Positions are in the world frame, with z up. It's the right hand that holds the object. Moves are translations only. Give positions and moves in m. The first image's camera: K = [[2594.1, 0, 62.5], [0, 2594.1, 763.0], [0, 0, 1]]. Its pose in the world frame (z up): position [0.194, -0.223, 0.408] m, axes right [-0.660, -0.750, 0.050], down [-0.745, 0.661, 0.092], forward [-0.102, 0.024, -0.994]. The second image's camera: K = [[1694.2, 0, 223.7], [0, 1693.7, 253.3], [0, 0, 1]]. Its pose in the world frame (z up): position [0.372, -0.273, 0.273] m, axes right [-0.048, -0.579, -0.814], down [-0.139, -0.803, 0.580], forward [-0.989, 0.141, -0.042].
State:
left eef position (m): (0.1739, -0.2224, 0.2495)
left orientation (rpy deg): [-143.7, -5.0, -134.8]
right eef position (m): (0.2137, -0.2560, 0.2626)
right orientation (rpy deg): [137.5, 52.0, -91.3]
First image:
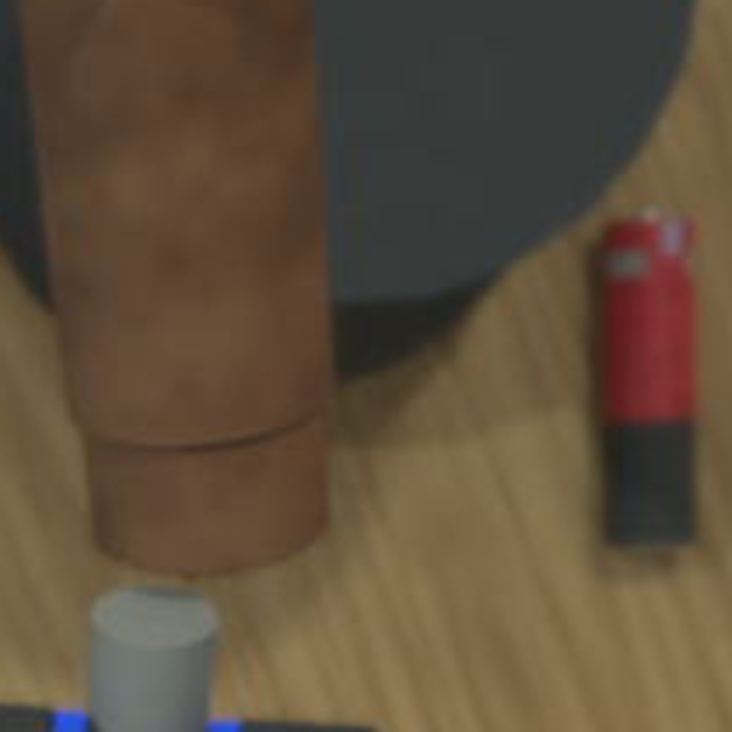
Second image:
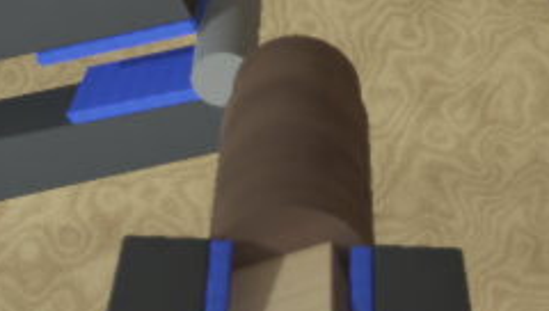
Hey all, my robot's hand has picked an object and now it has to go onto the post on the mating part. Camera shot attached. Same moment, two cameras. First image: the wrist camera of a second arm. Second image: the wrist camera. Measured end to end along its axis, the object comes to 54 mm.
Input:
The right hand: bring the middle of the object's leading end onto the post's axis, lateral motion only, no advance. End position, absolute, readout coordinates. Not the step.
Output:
(0.2139, -0.2508, 0.2692)
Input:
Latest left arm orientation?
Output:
[-143.7, -5.0, -134.8]
